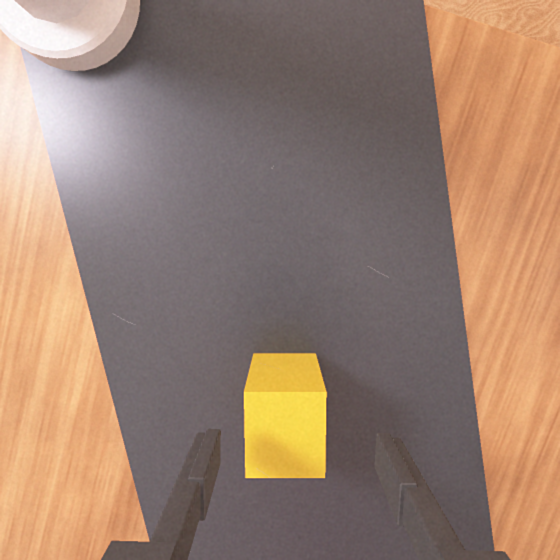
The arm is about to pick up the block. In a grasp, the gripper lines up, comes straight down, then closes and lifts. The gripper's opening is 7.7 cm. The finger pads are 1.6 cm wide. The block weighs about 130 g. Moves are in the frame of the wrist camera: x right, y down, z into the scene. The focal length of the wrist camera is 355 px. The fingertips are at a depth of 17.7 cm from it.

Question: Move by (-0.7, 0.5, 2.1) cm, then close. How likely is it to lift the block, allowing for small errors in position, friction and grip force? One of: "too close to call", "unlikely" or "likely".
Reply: too close to call

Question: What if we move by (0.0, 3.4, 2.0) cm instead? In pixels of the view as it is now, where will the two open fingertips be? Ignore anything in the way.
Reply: (226, 489) and (365, 493)

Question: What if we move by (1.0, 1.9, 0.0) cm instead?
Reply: (241, 484) and (395, 488)

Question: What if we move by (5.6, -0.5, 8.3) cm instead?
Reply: (315, 386) and (420, 389)

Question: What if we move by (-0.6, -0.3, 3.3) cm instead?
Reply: (219, 414) and (349, 417)
